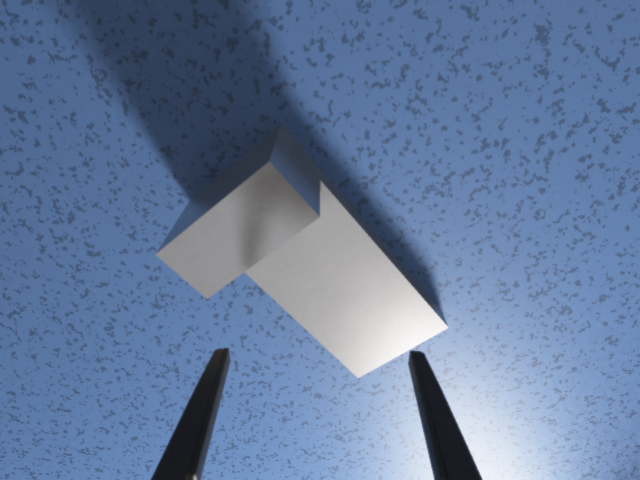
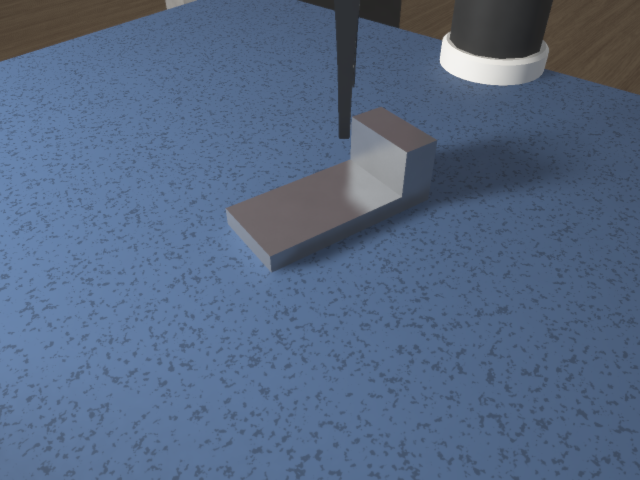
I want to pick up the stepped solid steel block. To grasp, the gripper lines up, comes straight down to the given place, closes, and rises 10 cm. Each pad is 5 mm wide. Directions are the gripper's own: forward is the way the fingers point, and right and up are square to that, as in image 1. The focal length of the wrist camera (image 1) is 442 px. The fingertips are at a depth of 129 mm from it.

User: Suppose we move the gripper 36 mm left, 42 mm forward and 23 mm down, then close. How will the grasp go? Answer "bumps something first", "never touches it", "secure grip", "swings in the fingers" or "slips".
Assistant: never touches it
